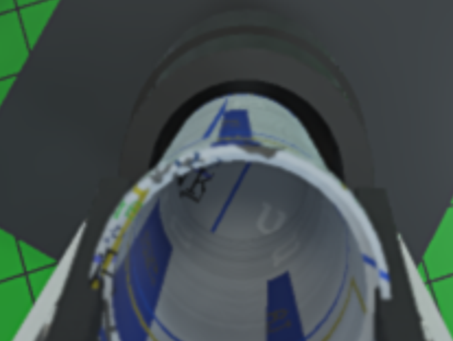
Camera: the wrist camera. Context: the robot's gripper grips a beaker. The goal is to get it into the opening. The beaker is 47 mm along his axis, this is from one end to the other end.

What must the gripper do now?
It's lined up and straight, so push it straight in.
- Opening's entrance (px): (246, 179)
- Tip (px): (242, 167)
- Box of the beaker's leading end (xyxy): [170, 94, 314, 241]
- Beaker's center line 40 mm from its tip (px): (239, 270)
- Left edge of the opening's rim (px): (148, 175)
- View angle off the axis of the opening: 20 degrees
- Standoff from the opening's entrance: 0.2 mm
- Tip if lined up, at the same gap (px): (246, 179)
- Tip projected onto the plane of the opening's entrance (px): (242, 167)
